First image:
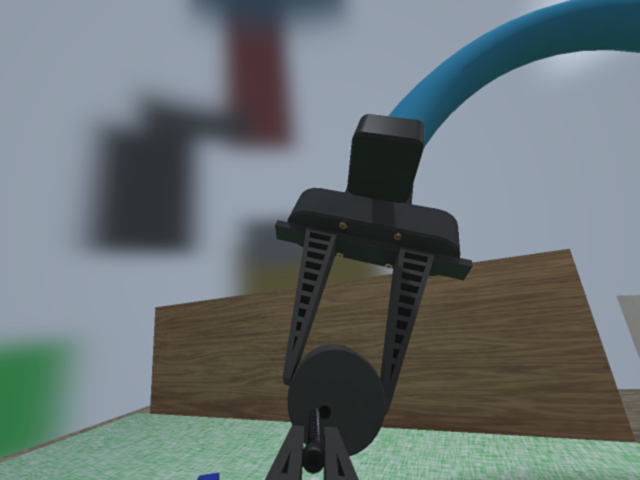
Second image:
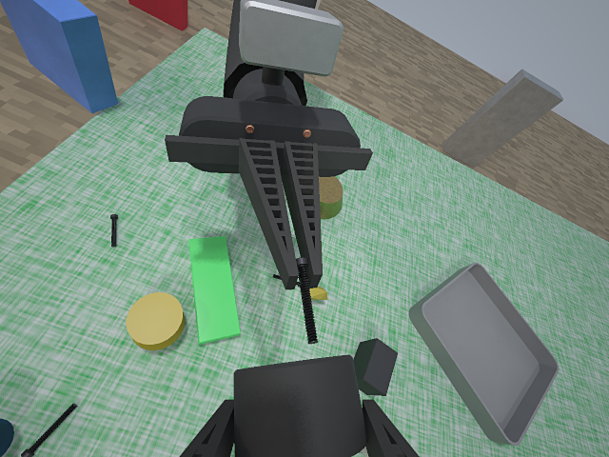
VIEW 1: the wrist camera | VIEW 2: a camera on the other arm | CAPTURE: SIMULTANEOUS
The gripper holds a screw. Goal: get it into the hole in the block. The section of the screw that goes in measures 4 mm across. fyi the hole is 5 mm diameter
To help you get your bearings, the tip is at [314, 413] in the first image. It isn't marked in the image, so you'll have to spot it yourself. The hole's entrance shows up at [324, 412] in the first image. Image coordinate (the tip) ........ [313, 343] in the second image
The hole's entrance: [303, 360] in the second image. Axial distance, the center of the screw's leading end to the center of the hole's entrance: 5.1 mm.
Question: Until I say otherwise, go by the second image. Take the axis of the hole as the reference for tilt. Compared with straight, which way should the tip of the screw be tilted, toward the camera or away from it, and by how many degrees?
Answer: Away from the camera, 5°
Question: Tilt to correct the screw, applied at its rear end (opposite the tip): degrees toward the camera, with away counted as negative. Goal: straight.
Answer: 5°
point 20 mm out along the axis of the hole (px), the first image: [326, 431]
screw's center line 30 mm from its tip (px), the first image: [313, 456]
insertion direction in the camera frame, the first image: [0.01, 0.30, 0.95]
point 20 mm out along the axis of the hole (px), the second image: [297, 302]
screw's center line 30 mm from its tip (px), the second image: [301, 265]
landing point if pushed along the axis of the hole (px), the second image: [315, 359]
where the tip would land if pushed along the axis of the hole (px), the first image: [314, 409]
